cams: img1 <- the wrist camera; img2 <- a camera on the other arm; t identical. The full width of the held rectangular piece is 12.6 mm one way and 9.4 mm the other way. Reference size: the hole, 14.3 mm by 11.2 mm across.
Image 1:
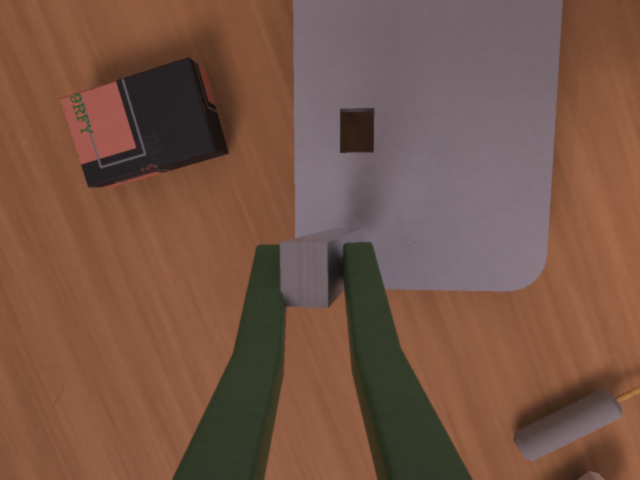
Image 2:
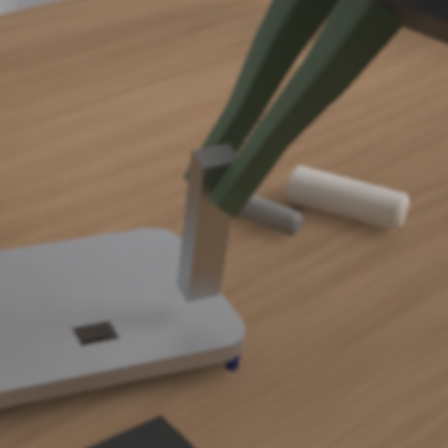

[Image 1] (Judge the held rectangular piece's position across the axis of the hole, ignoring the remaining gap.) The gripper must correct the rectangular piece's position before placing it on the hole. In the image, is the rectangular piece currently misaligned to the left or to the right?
To the left
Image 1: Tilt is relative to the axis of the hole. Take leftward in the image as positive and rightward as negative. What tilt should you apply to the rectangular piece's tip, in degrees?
8°
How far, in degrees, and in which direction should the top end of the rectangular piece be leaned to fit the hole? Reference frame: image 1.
8° to the right
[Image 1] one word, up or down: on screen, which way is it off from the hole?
down
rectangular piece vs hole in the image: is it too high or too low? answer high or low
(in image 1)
low
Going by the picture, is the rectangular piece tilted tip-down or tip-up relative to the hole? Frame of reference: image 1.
tip-down
